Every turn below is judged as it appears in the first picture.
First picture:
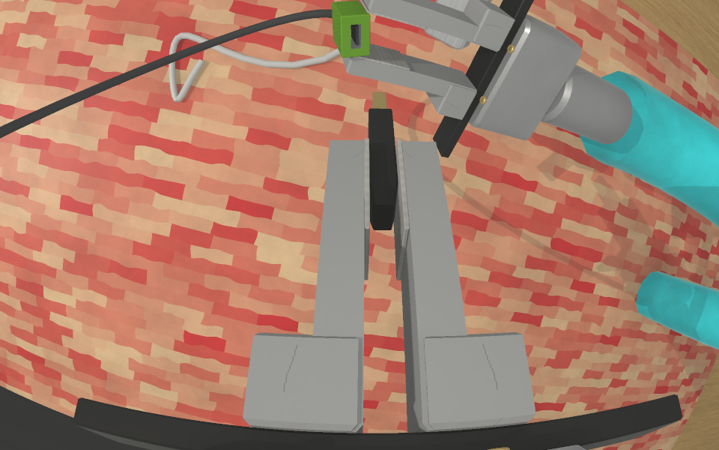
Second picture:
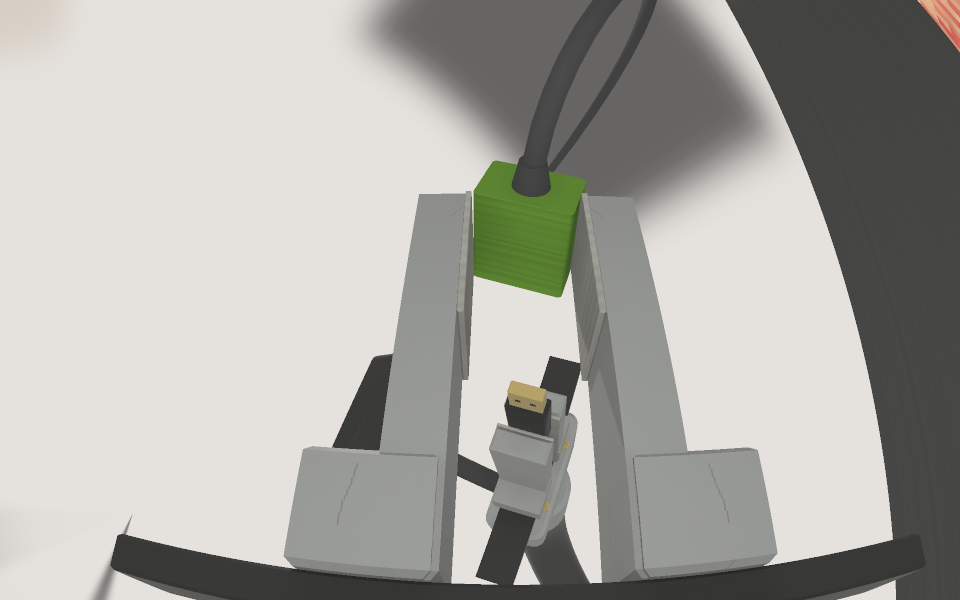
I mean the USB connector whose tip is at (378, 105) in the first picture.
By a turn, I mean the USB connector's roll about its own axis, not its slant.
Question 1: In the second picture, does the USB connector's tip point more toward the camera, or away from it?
Toward
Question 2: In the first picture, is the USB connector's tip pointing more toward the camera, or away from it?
Away
